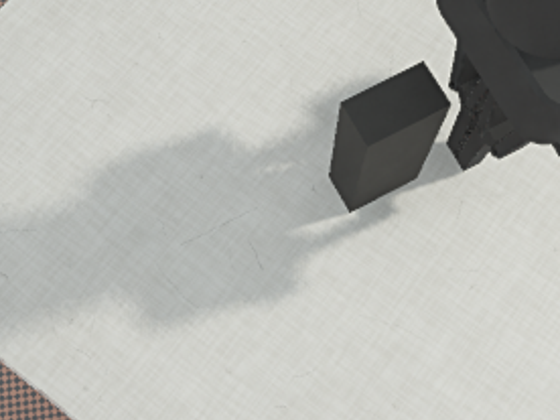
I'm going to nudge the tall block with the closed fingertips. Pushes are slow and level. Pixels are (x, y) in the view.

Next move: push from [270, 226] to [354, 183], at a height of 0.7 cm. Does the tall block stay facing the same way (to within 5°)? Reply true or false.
true
